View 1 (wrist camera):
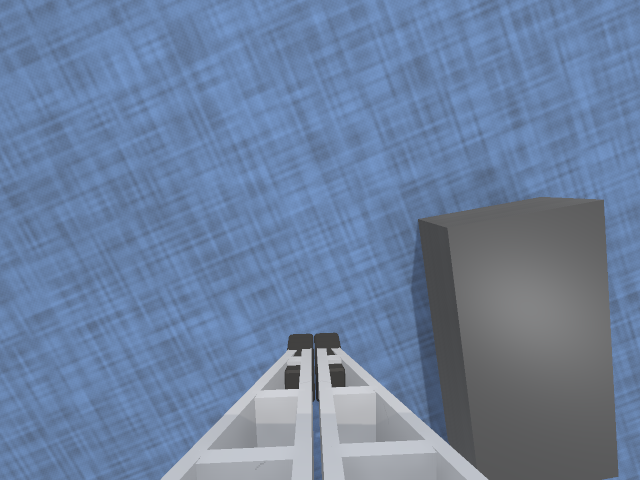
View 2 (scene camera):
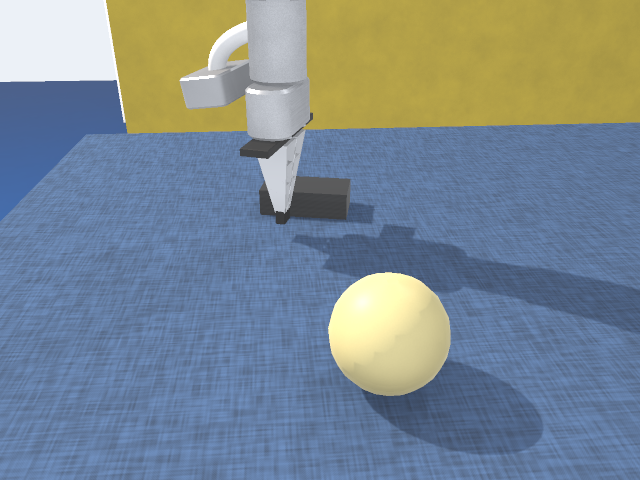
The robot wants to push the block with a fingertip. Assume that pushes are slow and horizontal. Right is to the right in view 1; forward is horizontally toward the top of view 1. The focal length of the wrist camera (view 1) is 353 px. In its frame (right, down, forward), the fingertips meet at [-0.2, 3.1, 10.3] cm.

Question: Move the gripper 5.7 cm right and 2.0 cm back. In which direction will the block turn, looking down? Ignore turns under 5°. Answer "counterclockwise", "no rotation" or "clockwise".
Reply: counterclockwise
